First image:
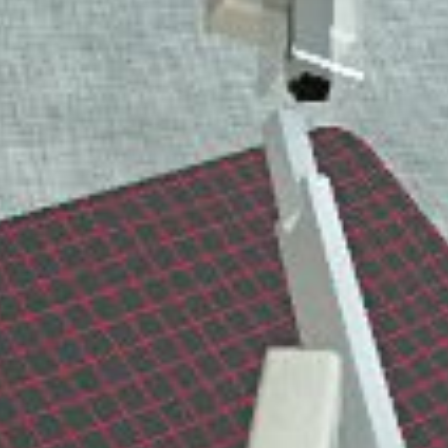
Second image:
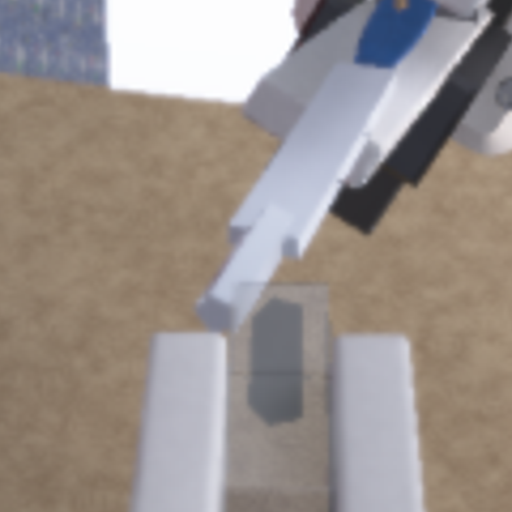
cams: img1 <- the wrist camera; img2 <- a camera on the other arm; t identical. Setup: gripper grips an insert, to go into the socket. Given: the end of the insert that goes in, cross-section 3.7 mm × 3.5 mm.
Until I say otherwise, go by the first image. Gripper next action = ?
Swing the insert's back end 9.4 deg to the left and 15.0 deg further from the camera, pivoting on its tip. Move the insert 2.2 mm to the right and 4.1 mm nearer to the camera. Then push it straight in.
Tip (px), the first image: (282, 124)
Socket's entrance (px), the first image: (309, 88)
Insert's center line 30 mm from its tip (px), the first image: (343, 368)
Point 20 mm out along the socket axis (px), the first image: (304, 287)
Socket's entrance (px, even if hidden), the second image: (279, 318)
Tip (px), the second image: (217, 315)
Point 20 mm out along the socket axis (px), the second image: (281, 189)
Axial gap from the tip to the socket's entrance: 0.6 mm
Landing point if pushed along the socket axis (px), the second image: (216, 320)
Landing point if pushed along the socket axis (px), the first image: (282, 118)
